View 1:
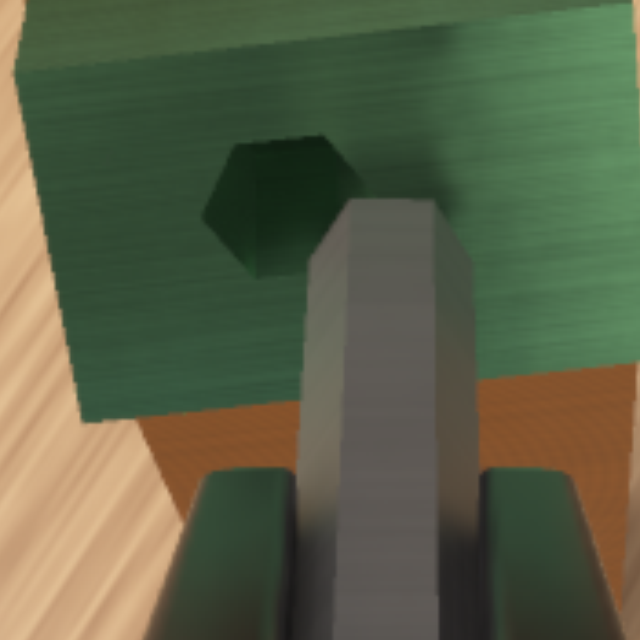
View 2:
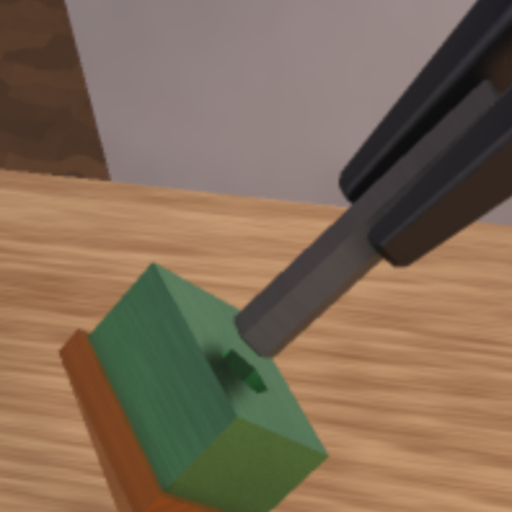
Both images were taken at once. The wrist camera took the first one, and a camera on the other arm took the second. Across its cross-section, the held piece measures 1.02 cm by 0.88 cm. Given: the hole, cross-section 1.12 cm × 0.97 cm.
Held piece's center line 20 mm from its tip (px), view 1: (388, 445)
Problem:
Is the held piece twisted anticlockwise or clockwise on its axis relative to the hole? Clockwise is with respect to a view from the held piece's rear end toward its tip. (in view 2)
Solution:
Clockwise
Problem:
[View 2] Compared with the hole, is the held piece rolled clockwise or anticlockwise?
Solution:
Clockwise
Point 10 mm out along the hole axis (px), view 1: (289, 289)
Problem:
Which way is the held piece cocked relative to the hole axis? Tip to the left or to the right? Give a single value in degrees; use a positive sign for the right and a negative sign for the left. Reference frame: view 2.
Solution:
-3
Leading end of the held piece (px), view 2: (251, 340)
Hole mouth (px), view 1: (288, 207)
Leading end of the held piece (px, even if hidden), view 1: (391, 255)
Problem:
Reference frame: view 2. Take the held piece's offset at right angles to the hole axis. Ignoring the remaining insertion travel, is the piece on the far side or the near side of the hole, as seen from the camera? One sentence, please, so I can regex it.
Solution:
It is on the far side.
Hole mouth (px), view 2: (244, 371)
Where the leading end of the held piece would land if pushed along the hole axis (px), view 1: (389, 232)
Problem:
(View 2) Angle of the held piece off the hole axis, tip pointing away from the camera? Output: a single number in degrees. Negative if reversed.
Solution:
1
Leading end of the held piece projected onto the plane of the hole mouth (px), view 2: (240, 351)
